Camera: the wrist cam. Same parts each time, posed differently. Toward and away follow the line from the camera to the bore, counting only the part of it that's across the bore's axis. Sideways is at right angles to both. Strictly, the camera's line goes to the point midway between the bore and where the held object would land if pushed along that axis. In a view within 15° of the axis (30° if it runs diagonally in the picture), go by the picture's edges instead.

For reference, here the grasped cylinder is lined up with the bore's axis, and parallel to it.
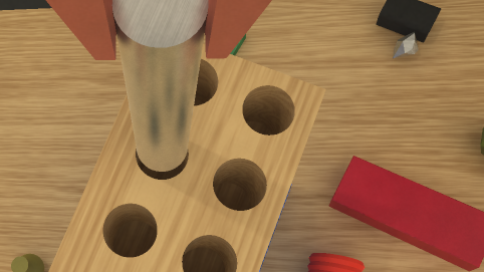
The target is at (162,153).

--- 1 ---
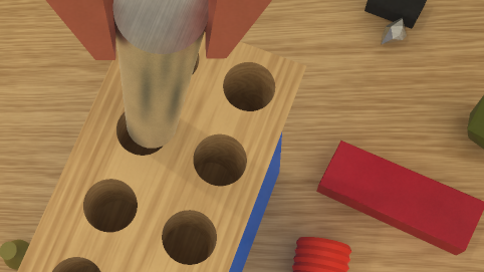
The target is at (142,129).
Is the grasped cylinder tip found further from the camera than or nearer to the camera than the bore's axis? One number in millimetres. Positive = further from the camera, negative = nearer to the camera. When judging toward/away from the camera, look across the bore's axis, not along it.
-1
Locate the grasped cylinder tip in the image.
(151,123)
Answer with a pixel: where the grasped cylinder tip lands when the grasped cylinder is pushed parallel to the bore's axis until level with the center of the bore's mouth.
(152,130)
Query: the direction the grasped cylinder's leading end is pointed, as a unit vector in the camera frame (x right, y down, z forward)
[-0.02, 0.11, 0.99]

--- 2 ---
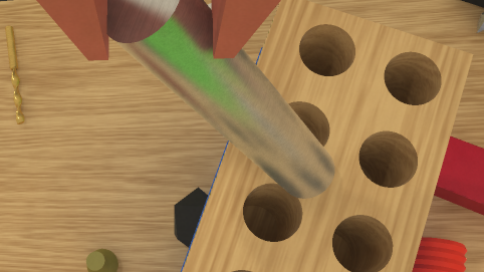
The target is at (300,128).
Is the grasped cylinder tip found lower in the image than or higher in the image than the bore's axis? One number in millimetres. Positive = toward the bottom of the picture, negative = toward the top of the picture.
18
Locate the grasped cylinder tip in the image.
(306,172)
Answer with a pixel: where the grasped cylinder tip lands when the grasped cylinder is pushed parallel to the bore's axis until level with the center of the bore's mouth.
(303,175)
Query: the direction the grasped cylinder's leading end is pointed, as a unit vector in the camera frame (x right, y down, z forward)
[0.52, 0.31, 0.79]

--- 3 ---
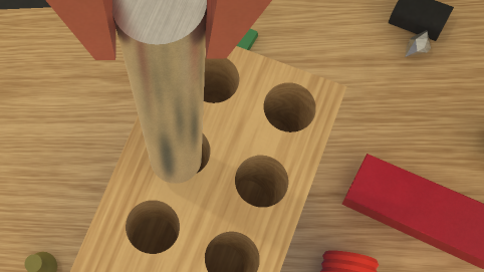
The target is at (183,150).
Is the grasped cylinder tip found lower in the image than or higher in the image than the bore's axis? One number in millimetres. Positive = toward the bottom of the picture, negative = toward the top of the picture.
6
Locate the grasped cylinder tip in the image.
(175,158)
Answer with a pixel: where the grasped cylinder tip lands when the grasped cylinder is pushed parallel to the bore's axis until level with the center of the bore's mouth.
(175,165)
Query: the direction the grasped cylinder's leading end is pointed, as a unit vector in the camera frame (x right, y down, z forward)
[0.07, 0.25, 0.96]

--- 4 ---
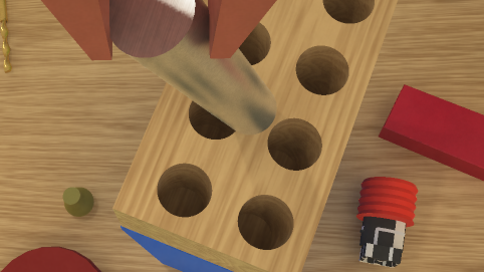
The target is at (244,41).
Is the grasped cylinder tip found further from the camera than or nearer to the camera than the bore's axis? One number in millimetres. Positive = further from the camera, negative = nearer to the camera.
-31
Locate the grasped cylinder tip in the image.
(250,109)
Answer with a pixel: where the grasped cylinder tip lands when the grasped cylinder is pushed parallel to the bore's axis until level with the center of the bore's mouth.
(246,118)
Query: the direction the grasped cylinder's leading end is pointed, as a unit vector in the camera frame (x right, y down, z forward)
[0.34, 0.07, 0.94]

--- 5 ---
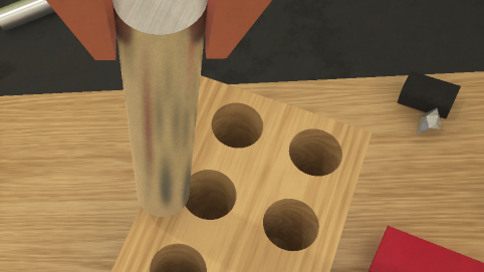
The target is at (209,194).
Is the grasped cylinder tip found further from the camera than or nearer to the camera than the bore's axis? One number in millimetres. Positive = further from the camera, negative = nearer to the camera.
-5
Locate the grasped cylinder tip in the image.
(162,192)
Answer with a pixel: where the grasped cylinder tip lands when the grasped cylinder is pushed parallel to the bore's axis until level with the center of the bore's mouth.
(163,202)
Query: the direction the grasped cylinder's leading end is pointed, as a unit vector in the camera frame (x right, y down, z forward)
[0.02, 0.38, 0.92]

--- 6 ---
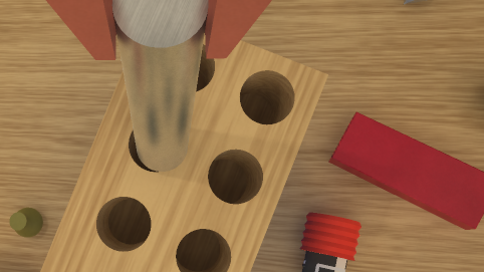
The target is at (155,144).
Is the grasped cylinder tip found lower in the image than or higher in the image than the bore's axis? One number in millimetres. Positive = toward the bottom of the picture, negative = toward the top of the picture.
1
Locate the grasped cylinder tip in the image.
(161,146)
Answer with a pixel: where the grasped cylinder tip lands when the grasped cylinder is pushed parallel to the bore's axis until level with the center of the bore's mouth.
(162,147)
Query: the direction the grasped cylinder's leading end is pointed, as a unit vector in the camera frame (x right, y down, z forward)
[0.02, 0.21, 0.98]

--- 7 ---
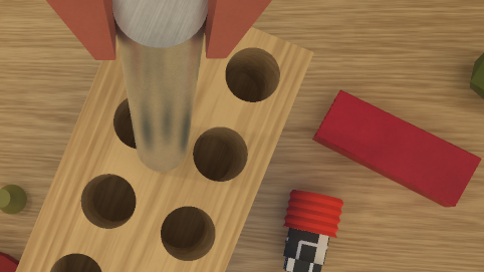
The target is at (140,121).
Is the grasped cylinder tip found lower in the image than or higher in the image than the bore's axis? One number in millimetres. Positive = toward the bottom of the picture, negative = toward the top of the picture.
10
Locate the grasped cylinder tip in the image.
(161,146)
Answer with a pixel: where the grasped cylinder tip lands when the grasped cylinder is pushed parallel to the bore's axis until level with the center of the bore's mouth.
(161,147)
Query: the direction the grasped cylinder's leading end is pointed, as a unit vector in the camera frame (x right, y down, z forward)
[0.02, 0.21, 0.98]
